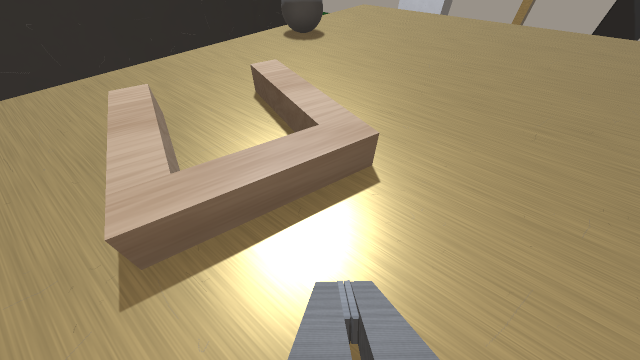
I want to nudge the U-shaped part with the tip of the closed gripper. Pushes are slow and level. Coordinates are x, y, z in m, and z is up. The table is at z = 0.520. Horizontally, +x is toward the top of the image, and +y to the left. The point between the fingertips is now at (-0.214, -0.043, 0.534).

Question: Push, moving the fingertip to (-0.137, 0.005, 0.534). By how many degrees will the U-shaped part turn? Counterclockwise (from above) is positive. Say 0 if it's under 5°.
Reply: 0

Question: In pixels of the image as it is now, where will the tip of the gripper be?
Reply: (255, 157)

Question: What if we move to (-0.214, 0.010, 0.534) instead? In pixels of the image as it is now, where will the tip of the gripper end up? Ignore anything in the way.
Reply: (199, 290)

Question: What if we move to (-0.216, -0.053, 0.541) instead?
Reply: (371, 289)
